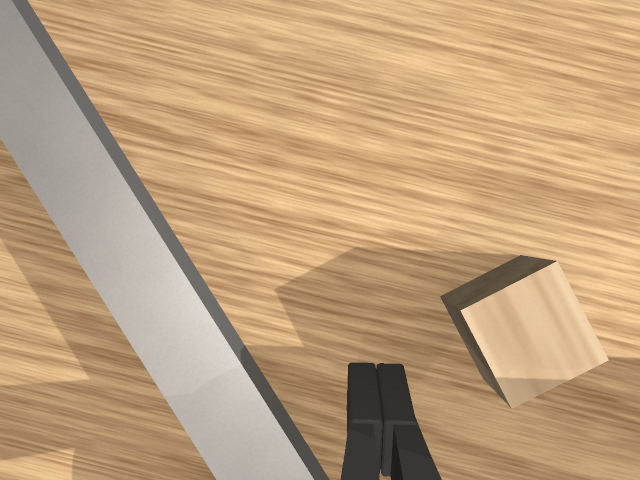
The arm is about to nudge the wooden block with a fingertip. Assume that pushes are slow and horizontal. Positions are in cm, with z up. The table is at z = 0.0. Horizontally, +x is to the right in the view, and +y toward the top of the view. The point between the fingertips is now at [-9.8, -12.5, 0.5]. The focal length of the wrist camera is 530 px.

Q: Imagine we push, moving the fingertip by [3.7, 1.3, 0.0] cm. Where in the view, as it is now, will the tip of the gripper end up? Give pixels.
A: [502, 345]

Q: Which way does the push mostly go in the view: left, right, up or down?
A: right

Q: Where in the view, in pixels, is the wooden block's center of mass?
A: [516, 325]

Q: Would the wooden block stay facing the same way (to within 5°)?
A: No

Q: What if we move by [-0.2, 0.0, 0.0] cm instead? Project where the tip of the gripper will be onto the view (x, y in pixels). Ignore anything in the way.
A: [367, 386]

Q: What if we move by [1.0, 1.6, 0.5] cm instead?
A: [411, 337]

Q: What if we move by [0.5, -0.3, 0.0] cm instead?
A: [390, 397]

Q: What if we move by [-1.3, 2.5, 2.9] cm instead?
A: [328, 322]

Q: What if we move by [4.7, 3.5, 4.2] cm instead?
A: [612, 285]
